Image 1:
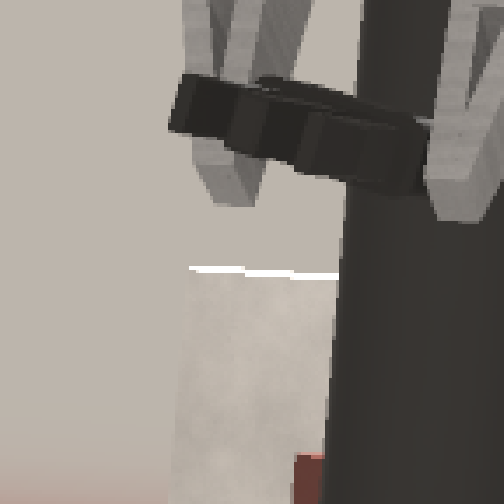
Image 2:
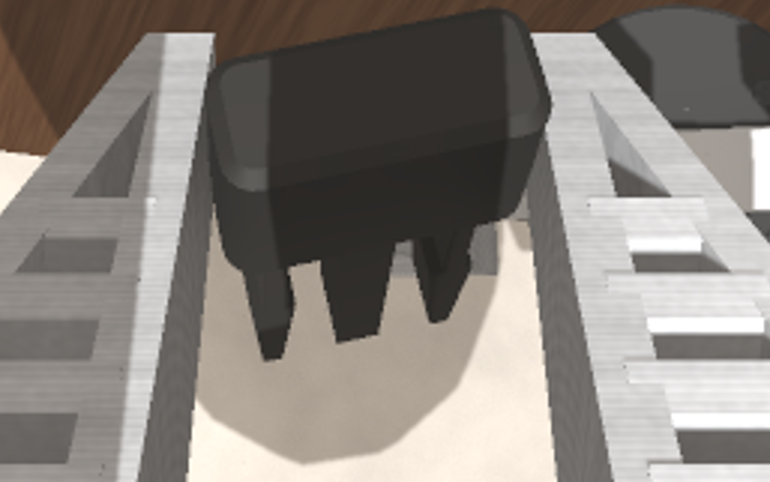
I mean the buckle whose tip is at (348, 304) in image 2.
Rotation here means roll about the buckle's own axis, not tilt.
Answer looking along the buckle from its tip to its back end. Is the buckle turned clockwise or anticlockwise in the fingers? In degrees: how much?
14° clockwise

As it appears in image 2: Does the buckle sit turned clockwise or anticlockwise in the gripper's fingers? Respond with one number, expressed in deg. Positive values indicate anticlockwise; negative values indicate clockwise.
14

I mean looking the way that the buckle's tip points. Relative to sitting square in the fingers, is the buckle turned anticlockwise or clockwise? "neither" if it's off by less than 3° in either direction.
Anticlockwise

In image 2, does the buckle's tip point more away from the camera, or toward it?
Away
